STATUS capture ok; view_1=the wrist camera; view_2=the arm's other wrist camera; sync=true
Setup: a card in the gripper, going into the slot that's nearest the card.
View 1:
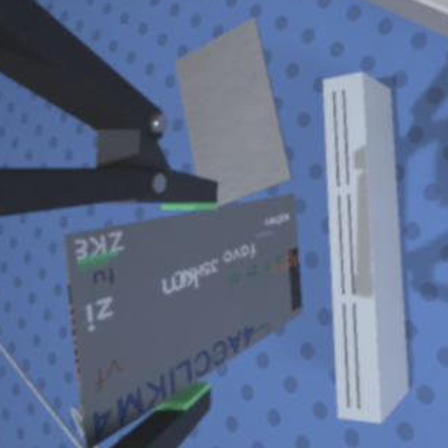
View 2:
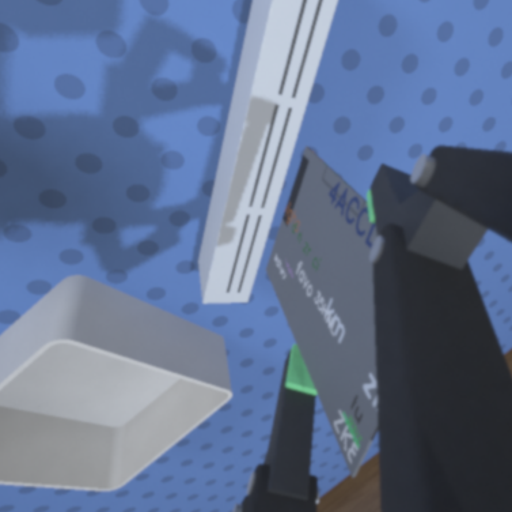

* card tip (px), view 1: (298, 253)
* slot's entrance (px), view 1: (351, 243)
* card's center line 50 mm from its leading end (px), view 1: (201, 293)
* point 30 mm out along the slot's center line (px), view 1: (318, 249)
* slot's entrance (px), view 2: (262, 159)
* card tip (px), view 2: (285, 211)
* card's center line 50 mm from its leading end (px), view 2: (333, 287)
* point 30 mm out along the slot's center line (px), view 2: (276, 191)
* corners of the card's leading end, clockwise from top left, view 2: (304, 149), (306, 149), (268, 266), (266, 266)
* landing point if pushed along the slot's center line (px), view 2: (263, 159)
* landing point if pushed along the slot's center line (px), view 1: (350, 243)

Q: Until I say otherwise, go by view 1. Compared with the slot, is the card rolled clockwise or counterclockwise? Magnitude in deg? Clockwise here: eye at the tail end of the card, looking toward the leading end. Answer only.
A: clockwise, 4°

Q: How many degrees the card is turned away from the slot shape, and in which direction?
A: 4° clockwise

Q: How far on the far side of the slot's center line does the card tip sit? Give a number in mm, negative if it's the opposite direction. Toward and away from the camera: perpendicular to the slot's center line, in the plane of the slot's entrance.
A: 0.1

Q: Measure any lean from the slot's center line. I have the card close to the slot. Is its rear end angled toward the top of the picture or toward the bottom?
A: Bottom

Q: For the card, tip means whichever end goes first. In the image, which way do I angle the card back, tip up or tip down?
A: Tip down
